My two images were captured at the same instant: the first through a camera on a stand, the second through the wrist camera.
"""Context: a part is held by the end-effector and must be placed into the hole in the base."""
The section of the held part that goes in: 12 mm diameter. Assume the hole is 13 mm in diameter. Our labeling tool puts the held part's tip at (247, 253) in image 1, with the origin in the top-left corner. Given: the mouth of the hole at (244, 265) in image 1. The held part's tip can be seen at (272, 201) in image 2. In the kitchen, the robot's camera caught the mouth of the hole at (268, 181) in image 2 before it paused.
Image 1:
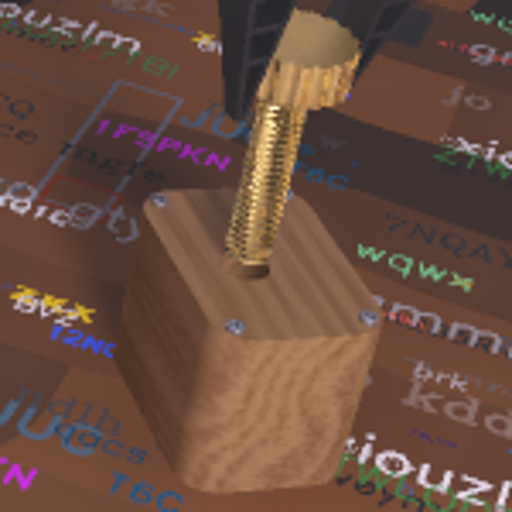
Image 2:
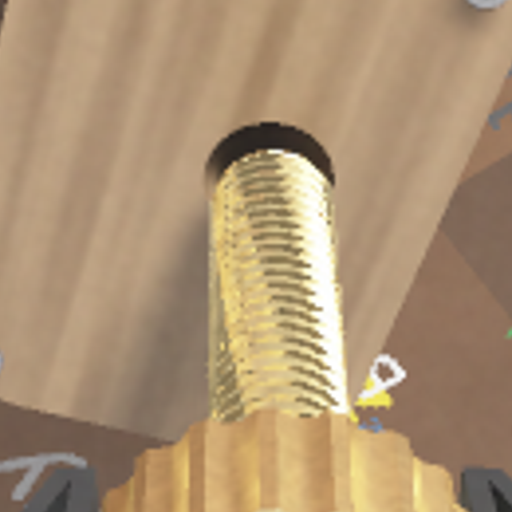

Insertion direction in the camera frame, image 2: [0.00, -0.69, 0.72]
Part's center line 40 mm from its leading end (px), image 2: (280, 473)
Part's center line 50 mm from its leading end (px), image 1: (290, 75)
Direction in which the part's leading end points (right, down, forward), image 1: [-0.12, 0.77, 0.63]
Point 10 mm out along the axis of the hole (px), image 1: (252, 232)
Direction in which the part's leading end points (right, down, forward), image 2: [0.00, -0.69, 0.73]
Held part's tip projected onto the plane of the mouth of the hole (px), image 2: (271, 179)
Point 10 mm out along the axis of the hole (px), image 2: (270, 237)
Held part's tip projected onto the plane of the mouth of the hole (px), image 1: (244, 266)
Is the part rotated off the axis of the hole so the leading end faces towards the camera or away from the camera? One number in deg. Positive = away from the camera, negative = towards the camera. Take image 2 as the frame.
0.1
